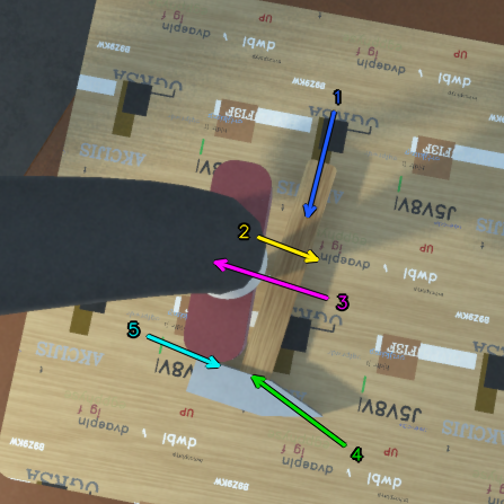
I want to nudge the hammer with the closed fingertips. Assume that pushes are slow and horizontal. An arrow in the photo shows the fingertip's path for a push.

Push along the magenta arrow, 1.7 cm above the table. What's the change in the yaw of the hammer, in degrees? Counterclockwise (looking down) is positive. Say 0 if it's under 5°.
43
